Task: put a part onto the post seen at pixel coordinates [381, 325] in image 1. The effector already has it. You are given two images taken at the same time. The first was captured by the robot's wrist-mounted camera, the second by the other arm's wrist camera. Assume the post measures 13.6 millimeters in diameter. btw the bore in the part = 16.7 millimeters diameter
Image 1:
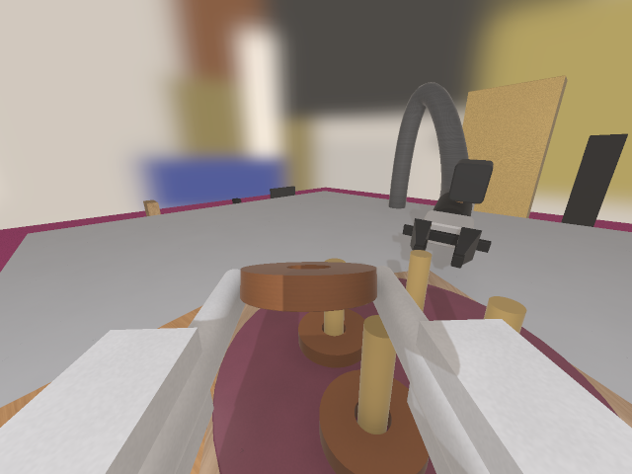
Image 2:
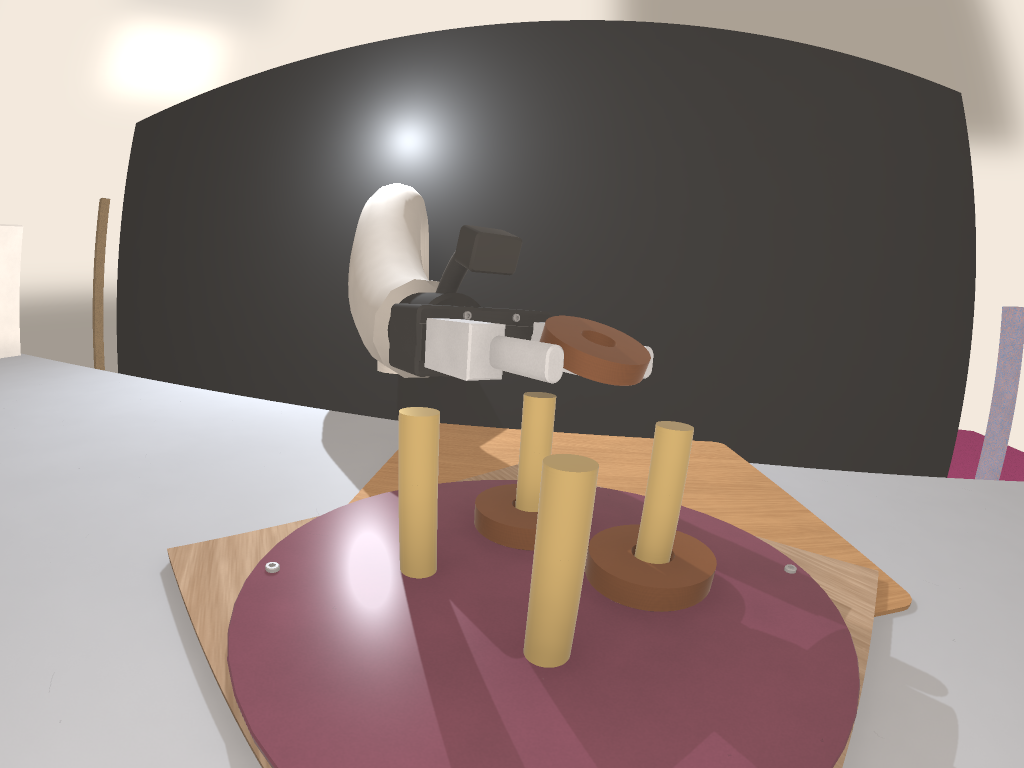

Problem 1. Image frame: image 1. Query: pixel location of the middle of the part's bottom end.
x=309, y=293
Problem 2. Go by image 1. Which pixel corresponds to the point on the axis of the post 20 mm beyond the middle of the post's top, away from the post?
x=385, y=280
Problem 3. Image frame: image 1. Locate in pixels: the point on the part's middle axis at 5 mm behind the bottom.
x=309, y=280
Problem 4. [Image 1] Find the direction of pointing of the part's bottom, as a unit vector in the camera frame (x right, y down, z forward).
[0.01, 1.00, -0.03]
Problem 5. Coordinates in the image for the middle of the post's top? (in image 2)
x=540, y=394
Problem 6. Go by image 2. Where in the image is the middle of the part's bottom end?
x=591, y=358
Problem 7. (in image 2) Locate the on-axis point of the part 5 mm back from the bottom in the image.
x=595, y=348
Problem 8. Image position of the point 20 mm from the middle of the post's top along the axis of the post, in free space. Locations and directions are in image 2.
x=543, y=346
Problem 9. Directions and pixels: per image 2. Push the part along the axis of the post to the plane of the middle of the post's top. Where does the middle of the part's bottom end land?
x=588, y=391
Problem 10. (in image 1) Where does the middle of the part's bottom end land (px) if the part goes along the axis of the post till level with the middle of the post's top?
x=309, y=327
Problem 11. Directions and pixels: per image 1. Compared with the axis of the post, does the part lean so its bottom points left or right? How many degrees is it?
Right, 3°
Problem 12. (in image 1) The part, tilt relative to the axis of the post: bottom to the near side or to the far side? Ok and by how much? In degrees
Near side, 20°
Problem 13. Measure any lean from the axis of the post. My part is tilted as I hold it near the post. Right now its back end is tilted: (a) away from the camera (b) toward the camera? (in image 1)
a
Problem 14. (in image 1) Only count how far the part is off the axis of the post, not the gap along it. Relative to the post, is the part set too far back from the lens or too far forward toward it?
Too far forward toward the lens, 4.5 mm.
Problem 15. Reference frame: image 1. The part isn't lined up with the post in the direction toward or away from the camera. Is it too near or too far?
Too near
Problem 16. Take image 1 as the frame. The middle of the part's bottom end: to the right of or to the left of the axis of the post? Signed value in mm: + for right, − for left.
-27.7
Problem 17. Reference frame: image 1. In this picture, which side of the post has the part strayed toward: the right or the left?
It has strayed toward the left.
